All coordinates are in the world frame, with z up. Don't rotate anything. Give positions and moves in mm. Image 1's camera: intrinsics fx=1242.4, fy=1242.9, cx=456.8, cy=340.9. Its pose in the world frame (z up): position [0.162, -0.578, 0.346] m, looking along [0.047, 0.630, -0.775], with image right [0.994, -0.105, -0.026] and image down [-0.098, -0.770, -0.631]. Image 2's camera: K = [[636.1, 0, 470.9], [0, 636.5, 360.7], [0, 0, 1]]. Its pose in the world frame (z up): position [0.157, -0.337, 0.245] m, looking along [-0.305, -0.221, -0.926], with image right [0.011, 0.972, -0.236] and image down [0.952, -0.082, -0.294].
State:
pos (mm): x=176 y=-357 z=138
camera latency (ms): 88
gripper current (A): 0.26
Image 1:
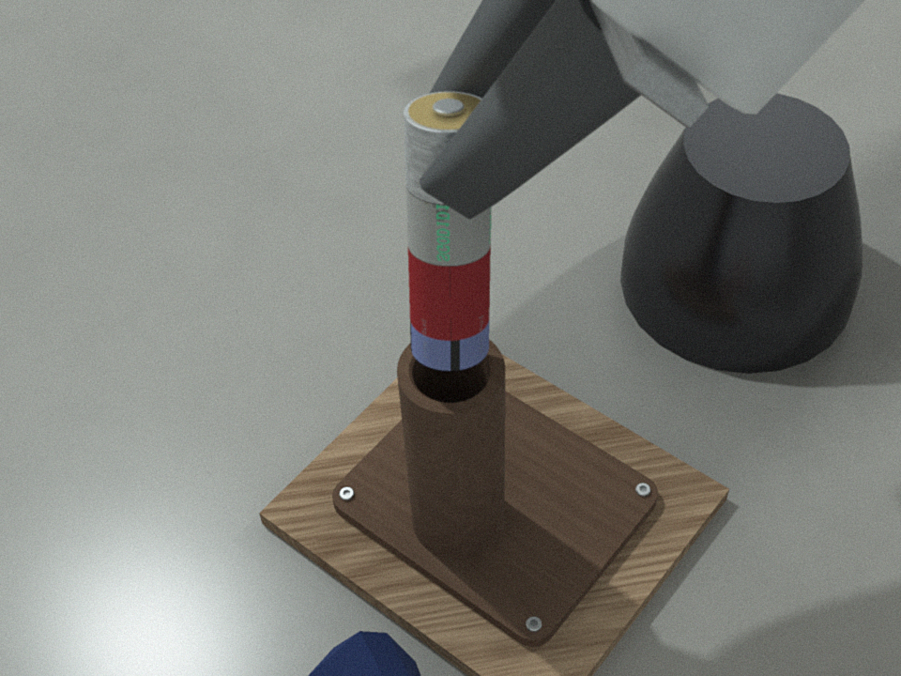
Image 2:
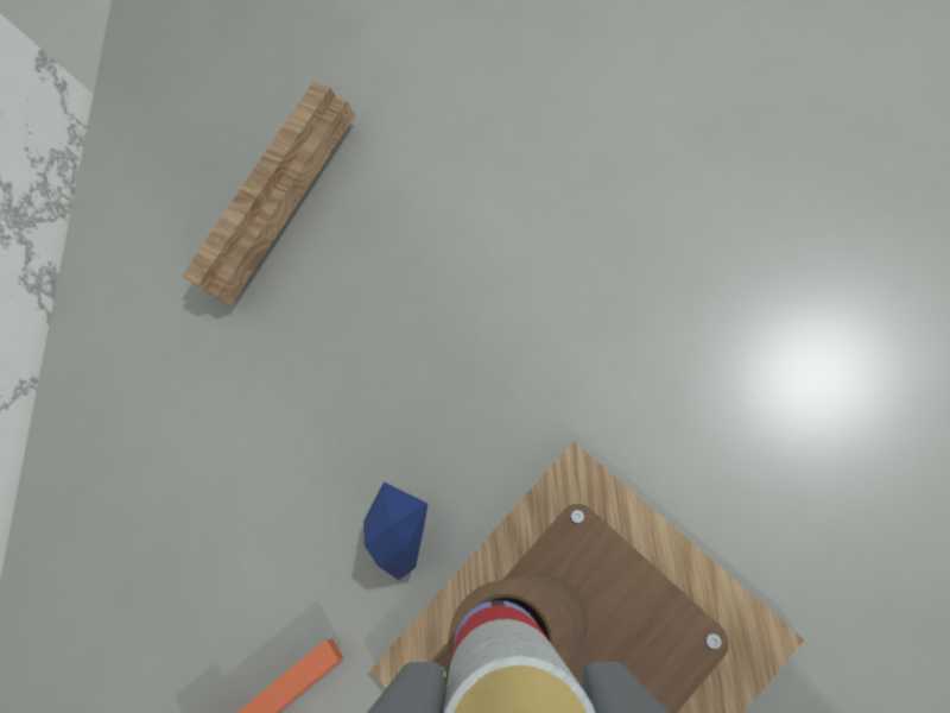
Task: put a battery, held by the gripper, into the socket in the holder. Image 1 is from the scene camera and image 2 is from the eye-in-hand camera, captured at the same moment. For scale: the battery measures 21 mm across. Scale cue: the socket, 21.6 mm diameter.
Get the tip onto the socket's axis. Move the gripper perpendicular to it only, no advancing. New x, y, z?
x=176 y=-357 z=138
